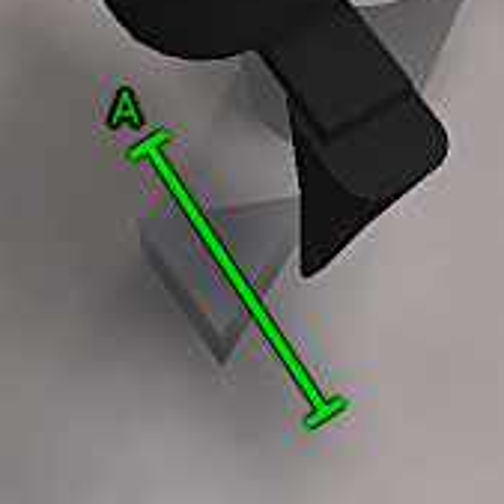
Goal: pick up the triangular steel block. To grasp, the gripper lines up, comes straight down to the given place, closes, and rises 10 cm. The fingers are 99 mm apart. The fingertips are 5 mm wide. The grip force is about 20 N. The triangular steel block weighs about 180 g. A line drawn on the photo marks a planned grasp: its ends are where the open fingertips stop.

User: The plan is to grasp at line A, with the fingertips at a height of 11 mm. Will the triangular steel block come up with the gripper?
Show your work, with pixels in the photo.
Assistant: Open fingertips: (148, 144) and (324, 412)
Way in: clear.
The fingers overlap it by 13 mm from their tips.
Width at the pads: 28 mm
Once gripped, the pads press on it about 25° from head-on.
Weight: about 180 g
Center of mass: (223, 265), 2 mm horizontally from the middle of where it's gripped
The pads can hold that.
Answer: Yes.
